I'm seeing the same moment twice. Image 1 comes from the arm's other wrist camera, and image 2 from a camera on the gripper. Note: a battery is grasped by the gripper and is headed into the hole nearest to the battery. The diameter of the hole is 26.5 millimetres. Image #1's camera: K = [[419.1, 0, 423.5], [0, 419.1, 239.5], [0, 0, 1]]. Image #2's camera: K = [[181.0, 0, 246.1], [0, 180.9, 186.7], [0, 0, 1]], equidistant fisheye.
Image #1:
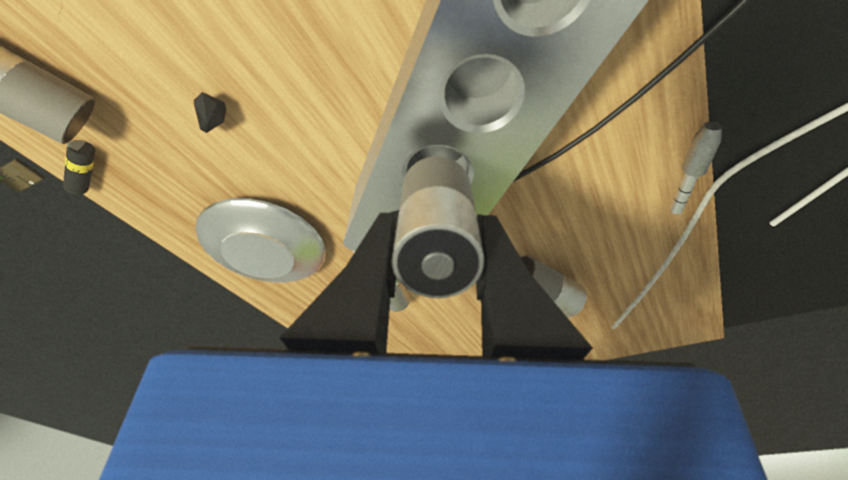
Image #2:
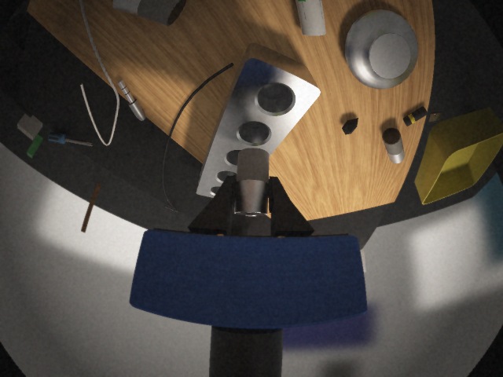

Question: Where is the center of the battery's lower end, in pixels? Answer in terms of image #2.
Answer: (253,154)
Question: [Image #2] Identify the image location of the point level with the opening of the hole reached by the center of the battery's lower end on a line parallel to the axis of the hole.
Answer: (254,140)
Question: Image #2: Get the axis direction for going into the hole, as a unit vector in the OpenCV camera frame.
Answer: [0.04, -0.87, 0.49]
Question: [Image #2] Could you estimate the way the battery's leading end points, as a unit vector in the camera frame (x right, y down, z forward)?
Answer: [0.05, -0.97, 0.24]
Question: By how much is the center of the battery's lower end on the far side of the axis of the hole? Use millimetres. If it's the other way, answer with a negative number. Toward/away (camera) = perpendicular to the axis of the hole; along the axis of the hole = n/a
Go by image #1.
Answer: -7.3
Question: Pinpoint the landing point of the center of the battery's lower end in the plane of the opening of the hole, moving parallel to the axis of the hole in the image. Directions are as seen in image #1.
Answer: (437,160)
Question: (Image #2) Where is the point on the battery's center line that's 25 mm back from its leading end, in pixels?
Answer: (252,182)
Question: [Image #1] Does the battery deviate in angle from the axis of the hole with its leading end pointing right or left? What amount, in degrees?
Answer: 1 degree left
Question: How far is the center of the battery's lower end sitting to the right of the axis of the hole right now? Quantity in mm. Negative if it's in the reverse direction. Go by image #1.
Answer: -0.2
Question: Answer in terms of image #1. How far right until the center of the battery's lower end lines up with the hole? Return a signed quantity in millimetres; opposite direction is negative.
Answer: 0.2
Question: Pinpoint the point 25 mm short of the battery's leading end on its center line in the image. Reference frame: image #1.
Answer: (437,220)
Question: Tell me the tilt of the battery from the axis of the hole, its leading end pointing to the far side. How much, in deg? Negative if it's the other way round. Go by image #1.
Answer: 16
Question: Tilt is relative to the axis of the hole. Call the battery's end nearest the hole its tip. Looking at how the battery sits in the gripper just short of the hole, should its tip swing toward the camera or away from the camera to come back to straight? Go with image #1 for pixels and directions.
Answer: Its tip should swing 16° toward the camera.
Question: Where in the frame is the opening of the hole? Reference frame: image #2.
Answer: (254,134)
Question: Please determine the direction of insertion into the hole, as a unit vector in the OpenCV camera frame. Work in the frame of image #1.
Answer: [0.03, -0.75, 0.66]
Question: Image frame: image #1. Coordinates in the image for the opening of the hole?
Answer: (437,174)
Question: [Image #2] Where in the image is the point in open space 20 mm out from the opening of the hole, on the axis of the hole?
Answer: (253,151)
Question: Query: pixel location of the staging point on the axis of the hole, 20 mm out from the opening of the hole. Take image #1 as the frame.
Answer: (436,207)
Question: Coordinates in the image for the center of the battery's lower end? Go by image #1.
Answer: (436,188)
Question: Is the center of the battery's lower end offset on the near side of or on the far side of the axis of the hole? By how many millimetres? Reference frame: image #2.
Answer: 7.3 mm to the far side
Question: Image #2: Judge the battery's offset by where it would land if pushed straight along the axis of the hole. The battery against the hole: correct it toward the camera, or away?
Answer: toward the camera
